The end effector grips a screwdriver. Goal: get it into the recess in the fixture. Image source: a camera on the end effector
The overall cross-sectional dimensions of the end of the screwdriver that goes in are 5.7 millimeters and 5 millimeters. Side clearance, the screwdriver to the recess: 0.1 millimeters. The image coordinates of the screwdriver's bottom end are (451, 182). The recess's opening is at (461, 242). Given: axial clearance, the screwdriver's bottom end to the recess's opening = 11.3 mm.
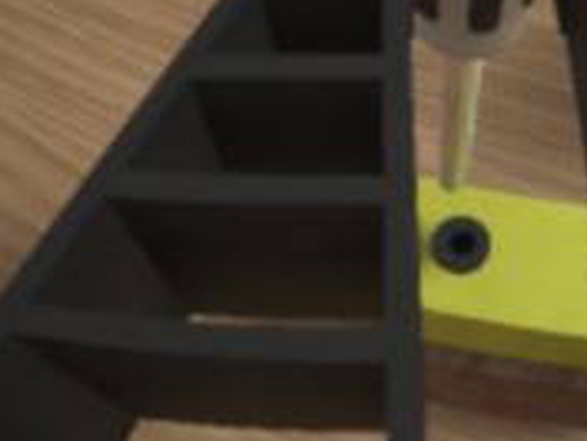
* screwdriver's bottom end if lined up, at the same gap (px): (464, 219)
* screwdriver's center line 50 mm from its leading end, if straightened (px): (466, 26)
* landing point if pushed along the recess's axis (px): (449, 206)
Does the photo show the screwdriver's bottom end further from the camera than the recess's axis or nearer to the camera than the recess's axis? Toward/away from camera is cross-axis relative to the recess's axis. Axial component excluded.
further
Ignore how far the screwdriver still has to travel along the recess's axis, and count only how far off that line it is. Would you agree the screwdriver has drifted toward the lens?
No
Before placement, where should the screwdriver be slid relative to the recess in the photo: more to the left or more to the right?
It should be slid more to the right.
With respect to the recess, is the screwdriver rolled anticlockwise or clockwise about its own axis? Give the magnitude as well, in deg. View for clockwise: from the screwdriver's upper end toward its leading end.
Unclear from this view: probably between 2.0° clockwise and 29.0° anticlockwise. A closer look or another angle would help.
